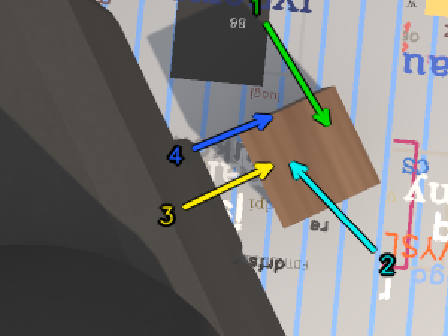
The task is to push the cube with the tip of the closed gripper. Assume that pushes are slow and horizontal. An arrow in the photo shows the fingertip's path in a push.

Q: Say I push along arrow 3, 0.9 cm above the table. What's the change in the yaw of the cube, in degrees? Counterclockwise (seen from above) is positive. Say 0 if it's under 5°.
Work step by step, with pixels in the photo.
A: The push goes from (184, 206) to (270, 166).
In the photo, it goes mostly right.
The center of mass is at (304, 153).
The push's line passes through the center of mass.
Pushing right, through the center of mass, slides it with almost no turn.
Answer: 0
